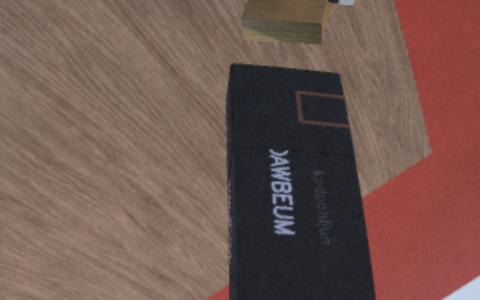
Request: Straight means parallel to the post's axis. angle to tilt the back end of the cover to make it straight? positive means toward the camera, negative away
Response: -3°
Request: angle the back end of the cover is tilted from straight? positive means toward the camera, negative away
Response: +3°
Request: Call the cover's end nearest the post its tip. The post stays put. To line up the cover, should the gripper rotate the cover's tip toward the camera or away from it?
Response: Rotate the tip 3° toward the camera.
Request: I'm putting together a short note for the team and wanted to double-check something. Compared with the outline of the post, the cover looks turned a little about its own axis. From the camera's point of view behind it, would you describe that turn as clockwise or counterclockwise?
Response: Clockwise
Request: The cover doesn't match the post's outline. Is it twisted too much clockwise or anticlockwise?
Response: clockwise
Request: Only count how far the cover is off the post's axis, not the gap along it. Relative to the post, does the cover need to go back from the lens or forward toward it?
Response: Forward toward the lens, 6.3 mm.
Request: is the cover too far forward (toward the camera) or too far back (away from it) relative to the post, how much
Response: too far back, 6.3 mm
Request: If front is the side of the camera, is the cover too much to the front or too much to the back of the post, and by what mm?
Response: Too much to the back, 6.3 mm.
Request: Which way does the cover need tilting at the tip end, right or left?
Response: Right
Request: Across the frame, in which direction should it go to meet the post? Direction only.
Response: left
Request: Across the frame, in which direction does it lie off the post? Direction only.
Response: right
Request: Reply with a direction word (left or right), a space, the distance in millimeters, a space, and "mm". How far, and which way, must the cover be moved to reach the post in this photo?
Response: left 3.0 mm
